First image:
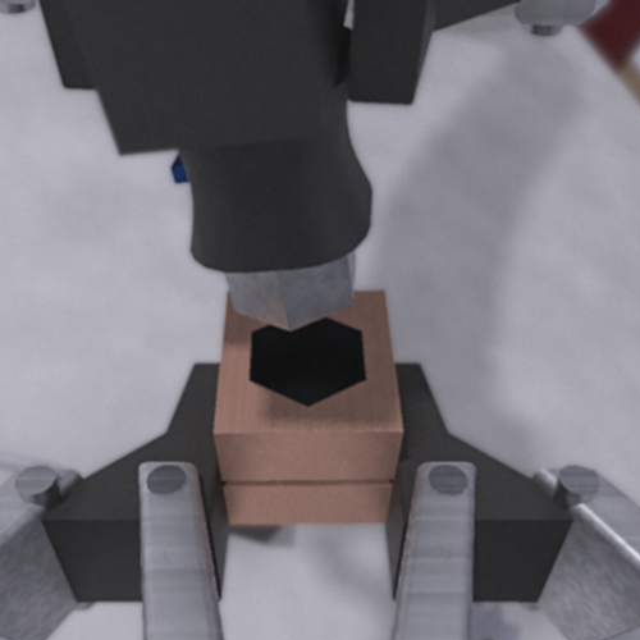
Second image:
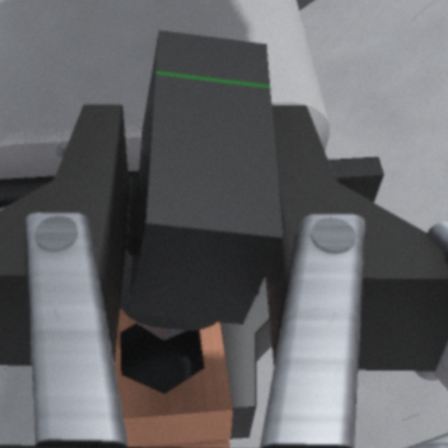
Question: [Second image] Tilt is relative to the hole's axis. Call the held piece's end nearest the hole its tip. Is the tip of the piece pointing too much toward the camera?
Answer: No
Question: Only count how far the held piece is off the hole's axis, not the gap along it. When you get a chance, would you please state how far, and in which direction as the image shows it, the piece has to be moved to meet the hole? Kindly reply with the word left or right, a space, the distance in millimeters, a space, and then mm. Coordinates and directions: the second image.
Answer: left 1.1 mm
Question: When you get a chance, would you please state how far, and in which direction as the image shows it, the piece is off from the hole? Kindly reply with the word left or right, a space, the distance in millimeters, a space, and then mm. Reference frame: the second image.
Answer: right 1.1 mm
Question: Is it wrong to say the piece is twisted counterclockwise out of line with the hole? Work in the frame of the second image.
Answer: Yes
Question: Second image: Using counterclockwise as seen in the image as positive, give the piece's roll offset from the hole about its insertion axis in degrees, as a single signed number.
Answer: -6
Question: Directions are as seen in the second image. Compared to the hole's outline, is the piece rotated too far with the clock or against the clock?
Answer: with
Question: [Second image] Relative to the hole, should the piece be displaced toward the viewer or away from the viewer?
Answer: Toward the viewer
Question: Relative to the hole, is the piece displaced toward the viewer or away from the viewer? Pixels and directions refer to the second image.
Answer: Away from the viewer
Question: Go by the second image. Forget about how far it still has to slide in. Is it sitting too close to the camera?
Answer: No
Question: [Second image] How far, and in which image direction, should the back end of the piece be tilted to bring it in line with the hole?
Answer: 9° to the left
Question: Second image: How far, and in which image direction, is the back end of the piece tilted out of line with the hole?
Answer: 9° to the right
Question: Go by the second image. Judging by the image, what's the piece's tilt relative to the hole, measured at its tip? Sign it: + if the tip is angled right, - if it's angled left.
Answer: -9°
